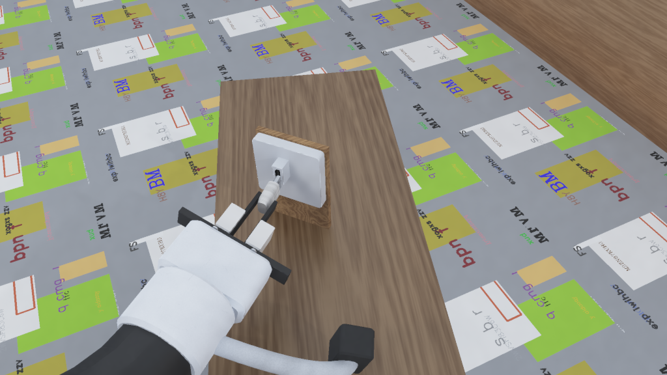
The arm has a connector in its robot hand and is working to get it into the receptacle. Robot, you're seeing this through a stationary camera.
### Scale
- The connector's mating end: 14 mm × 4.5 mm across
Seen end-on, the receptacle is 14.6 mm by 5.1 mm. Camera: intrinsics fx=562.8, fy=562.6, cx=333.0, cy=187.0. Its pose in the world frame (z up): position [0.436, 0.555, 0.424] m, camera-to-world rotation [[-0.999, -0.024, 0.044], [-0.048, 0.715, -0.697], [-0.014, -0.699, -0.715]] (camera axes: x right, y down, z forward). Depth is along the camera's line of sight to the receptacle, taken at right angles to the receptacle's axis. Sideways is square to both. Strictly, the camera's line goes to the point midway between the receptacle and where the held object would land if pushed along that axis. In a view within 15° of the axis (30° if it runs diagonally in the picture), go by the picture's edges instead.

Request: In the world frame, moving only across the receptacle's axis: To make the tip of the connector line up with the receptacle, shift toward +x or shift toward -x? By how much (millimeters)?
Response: +x, 2.8 mm

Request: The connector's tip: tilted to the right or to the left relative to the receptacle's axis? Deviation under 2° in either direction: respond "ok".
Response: Left

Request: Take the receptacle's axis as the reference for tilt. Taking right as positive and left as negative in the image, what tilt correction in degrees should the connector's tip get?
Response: 5°

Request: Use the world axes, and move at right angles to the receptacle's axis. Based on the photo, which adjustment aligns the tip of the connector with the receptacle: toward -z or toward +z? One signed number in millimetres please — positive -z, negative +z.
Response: -1.2

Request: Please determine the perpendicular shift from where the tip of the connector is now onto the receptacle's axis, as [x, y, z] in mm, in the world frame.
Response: [2.8, -1.1, 1.2]

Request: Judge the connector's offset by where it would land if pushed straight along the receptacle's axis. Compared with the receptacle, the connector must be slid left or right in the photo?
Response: Left

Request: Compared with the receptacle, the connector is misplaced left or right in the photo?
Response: Right

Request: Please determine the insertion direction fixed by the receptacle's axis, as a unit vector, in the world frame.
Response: [-0.37, -0.93, 0.00]

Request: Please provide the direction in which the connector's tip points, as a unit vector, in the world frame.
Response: [-0.30, -0.95, 0.03]

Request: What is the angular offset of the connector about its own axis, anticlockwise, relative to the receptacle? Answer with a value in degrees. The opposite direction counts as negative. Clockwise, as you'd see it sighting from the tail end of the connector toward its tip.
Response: -3

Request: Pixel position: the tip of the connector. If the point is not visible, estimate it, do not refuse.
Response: [278, 180]

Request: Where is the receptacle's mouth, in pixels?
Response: [277, 175]

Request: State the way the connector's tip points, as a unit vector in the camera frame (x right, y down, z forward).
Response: [0.35, -0.70, 0.63]

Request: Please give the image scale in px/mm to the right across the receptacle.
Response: 1.1

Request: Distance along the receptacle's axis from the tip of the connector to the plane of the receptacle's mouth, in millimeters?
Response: 4.3 mm

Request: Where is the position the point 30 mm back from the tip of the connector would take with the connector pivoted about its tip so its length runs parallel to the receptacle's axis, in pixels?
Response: [261, 203]

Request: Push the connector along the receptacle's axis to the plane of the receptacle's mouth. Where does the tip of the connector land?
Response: [281, 177]
